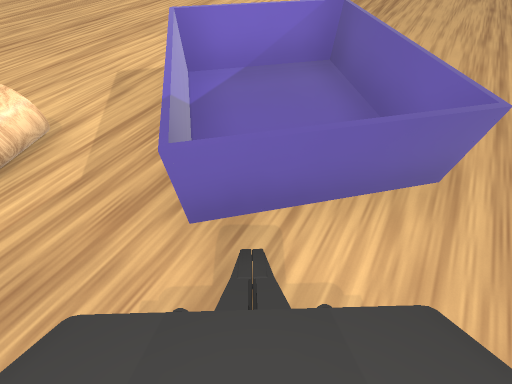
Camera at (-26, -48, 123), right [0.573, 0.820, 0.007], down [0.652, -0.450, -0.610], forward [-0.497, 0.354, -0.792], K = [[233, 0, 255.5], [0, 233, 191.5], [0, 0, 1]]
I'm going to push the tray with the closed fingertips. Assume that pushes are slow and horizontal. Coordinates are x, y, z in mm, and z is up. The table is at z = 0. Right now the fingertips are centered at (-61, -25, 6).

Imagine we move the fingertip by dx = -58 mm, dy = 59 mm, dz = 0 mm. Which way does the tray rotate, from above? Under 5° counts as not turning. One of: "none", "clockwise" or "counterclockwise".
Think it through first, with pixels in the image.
The push goes from (252, 265) to (273, 154).
In the image, it goes mostly up.
The center of mass is at (285, 95). Projected to the push's height, it's at (284, 109).
The push's line passes through the center of mass.
Pushing up, through the center of mass, slides it with almost no turn.
Answer: none

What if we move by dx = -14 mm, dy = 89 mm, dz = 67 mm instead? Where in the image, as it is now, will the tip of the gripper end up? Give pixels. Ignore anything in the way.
(397, 74)

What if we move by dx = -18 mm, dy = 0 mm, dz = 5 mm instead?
(232, 234)
